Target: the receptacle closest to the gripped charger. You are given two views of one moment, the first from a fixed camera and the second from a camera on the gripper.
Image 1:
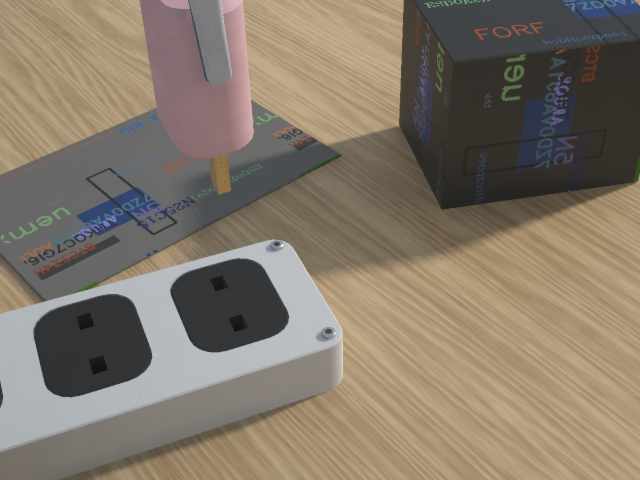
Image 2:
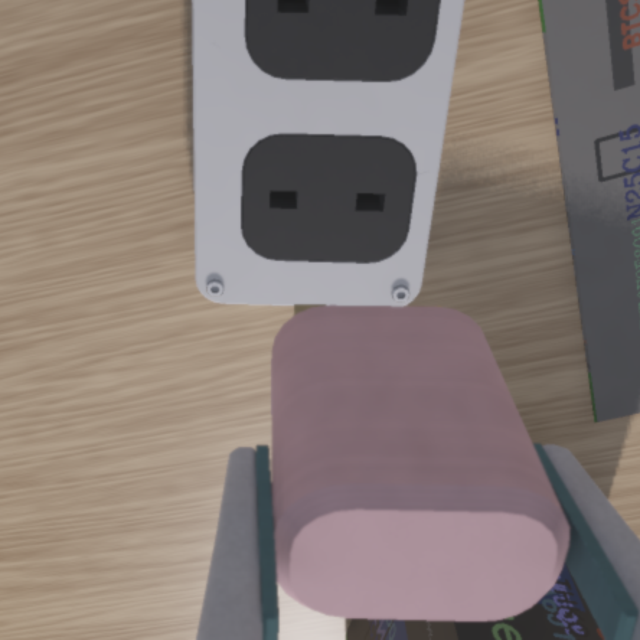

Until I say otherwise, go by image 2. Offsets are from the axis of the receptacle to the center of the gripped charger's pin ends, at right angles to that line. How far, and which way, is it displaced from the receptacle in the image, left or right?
3.9 mm right
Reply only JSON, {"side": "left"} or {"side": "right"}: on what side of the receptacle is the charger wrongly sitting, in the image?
{"side": "right"}
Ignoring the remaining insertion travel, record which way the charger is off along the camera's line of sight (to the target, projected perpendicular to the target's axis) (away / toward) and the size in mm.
Away, 1.3 mm
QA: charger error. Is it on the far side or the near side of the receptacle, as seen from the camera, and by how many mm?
Far side, 1.3 mm
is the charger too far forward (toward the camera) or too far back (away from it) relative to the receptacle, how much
too far back, 1.3 mm
